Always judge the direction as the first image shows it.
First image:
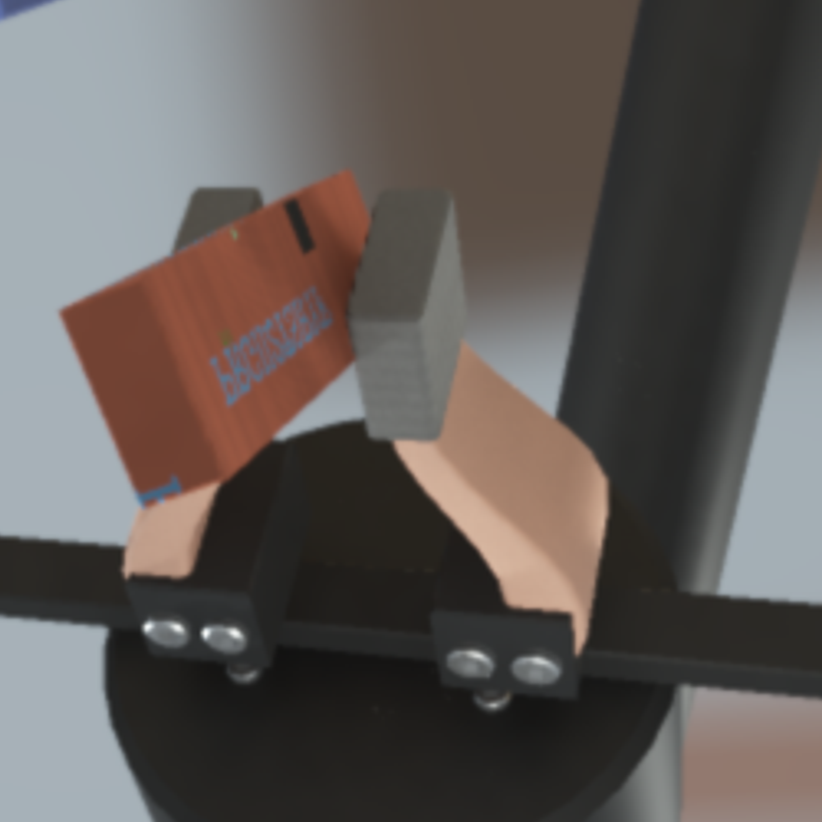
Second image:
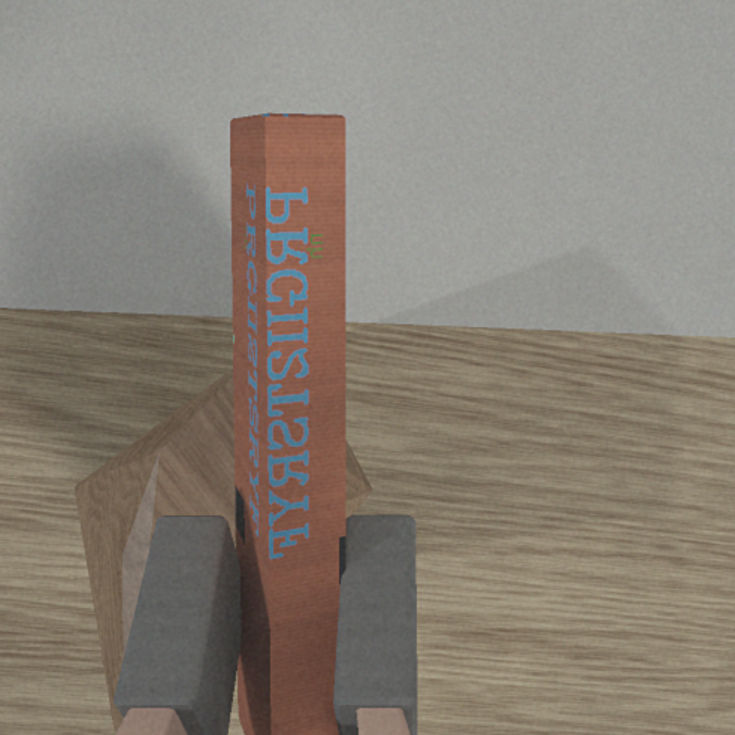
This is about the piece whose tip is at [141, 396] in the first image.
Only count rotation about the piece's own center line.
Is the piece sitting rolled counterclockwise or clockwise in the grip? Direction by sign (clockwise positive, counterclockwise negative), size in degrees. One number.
-23
